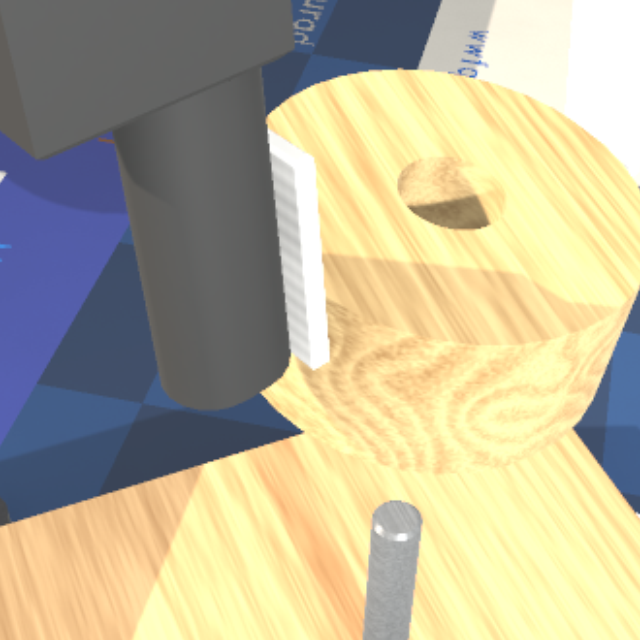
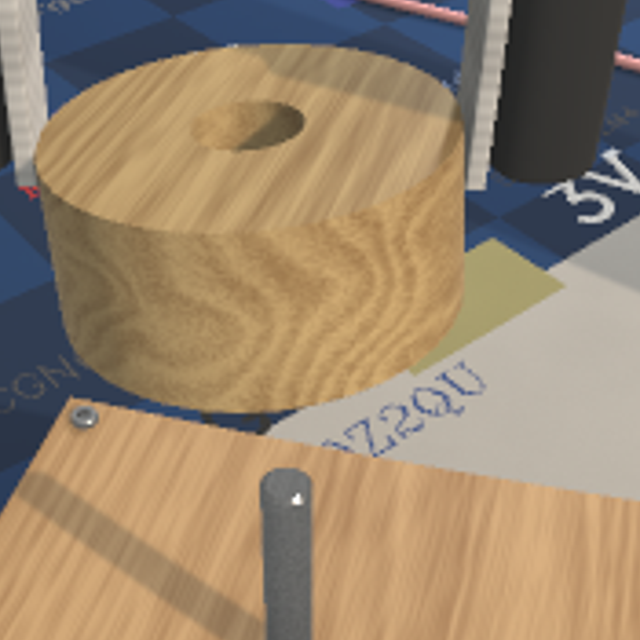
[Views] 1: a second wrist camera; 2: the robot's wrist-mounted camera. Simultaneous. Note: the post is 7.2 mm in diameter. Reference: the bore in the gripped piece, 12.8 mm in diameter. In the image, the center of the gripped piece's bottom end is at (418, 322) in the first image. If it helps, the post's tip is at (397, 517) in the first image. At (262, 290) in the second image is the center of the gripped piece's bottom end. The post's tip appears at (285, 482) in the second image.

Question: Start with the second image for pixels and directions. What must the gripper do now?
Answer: Tilt the gripped piece's upper end 3 deg right and 6 deg to the near side, pivoting on its bottom. Shift the gripped piece 2.3 mm right. Then guide it straight on.
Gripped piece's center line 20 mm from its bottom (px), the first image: (449, 203)
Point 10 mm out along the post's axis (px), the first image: (401, 471)
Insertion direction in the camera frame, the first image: [-0.09, 0.75, 0.65]
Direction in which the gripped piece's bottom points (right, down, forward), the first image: [-0.19, 0.71, 0.67]
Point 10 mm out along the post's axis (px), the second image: (284, 431)
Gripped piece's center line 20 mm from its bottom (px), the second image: (248, 138)
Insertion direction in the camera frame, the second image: [0.04, 0.83, 0.56]
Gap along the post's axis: 35.2 mm
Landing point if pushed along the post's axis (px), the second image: (269, 493)
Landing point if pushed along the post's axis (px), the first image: (400, 501)

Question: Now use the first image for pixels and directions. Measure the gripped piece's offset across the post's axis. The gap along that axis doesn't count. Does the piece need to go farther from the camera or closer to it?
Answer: Closer to the camera, by 2.9 mm.

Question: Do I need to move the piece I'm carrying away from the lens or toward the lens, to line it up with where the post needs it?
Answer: I need to move it toward the lens.
